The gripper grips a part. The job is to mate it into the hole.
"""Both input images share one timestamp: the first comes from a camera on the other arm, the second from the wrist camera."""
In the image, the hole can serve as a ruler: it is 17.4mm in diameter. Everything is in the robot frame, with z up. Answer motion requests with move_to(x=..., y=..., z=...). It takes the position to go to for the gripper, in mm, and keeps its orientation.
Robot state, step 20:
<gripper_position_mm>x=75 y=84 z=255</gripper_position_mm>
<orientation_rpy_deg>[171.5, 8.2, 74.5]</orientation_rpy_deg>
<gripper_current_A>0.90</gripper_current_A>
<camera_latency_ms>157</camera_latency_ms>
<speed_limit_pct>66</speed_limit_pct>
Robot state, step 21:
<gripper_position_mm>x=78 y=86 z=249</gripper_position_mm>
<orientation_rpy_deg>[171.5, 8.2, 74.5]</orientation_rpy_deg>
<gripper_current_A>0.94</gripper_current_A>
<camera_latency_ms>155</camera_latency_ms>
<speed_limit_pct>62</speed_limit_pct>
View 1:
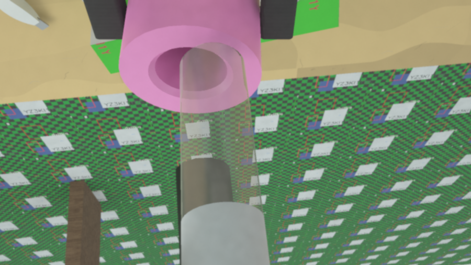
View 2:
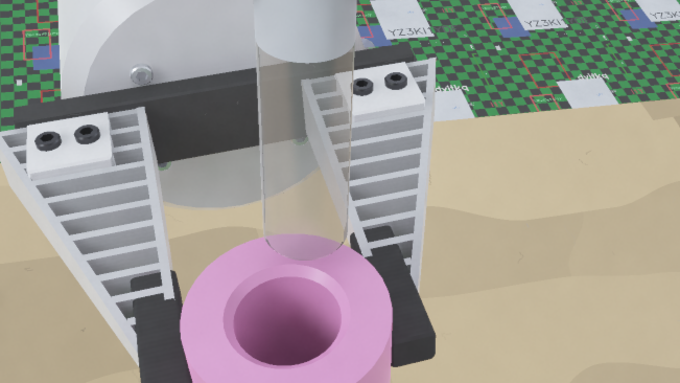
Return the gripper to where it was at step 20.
move_to(x=75, y=84, z=255)
